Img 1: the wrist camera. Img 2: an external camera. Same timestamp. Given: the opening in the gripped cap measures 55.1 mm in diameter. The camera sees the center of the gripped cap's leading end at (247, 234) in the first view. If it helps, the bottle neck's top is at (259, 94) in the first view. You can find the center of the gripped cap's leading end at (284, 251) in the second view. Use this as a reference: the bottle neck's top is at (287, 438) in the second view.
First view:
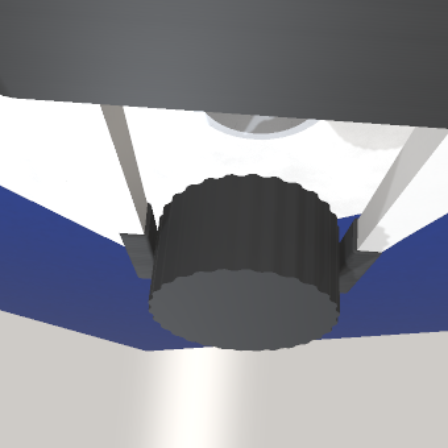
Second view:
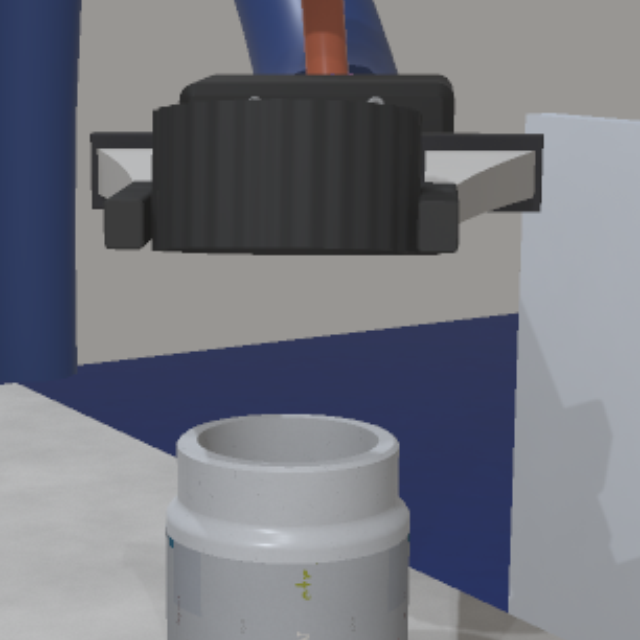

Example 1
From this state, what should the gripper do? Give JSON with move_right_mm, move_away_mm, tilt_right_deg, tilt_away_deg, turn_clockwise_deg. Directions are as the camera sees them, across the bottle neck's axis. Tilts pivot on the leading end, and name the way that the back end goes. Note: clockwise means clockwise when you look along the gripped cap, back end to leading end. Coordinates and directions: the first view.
{"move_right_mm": 0.6, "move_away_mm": -9.4, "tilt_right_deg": 0, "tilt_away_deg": 10, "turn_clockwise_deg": 0}
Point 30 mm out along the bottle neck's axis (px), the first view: (253, 176)
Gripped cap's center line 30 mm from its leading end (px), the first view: (242, 314)
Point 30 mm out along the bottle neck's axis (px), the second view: (288, 315)
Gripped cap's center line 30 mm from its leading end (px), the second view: (286, 118)
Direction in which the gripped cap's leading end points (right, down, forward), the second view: [-0.01, 1.00, 0.06]
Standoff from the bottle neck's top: 46.4 mm
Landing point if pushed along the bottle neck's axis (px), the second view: (283, 448)
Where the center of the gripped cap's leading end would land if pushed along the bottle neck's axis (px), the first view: (256, 112)
